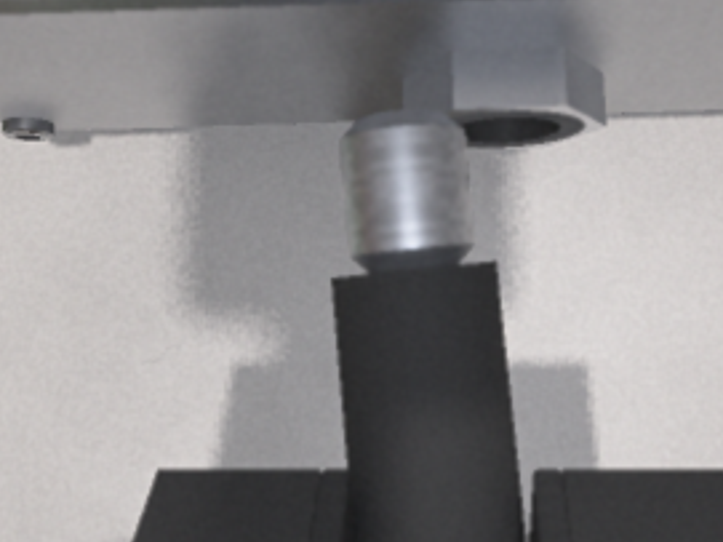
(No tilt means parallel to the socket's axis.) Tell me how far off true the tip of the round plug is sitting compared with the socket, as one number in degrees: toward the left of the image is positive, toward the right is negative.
4°

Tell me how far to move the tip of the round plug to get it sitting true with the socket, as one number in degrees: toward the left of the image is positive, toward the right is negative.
-4°

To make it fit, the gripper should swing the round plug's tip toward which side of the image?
Right

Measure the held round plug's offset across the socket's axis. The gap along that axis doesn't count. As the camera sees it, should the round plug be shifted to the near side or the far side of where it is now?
the far side

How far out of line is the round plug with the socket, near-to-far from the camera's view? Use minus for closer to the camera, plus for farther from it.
-12.7 mm

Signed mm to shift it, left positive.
-10.5 mm

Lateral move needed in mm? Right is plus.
10.5 mm

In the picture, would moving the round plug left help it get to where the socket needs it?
No

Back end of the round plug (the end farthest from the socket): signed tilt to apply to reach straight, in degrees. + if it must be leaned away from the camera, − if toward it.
-4°

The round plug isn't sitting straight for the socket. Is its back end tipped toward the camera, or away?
Away

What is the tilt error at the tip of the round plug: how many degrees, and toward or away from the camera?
4° toward the camera
